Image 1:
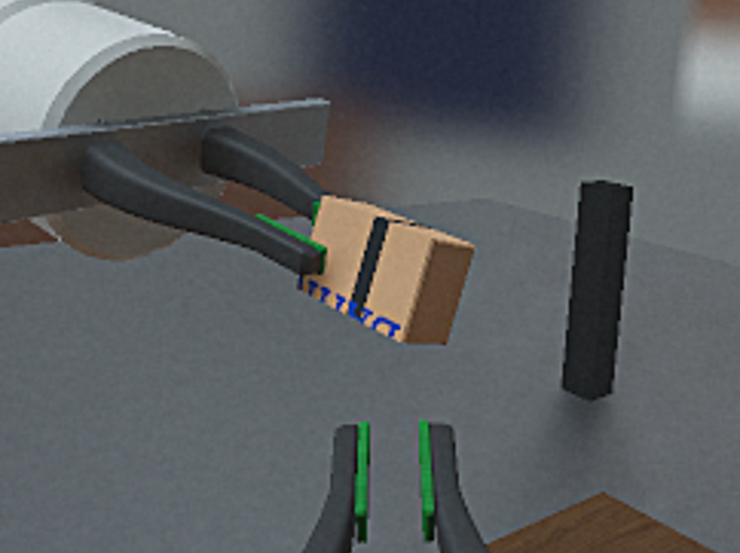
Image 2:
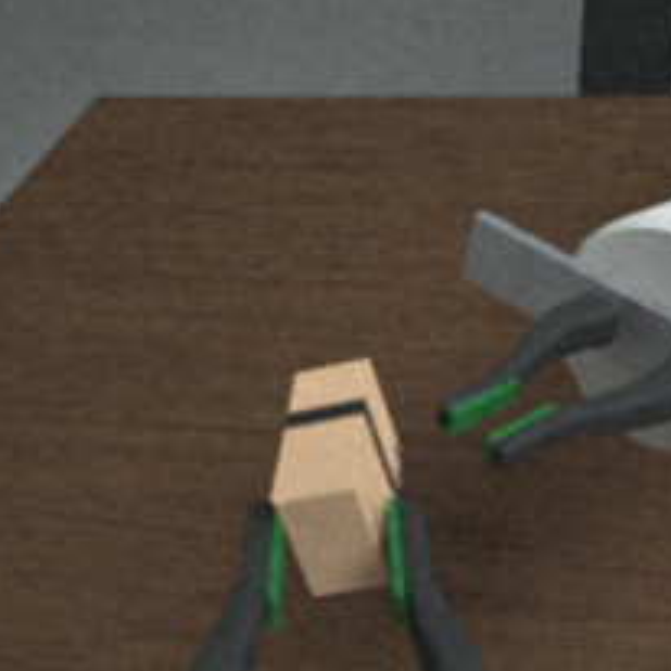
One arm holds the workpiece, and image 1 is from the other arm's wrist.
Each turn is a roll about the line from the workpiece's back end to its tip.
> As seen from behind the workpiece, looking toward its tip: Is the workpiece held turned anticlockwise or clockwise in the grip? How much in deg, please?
17° anticlockwise

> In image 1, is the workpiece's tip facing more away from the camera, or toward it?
Toward

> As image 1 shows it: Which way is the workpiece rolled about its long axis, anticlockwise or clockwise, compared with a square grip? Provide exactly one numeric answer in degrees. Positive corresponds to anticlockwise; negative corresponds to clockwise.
-17

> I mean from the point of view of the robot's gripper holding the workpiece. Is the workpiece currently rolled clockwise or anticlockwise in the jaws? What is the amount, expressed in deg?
17° anticlockwise
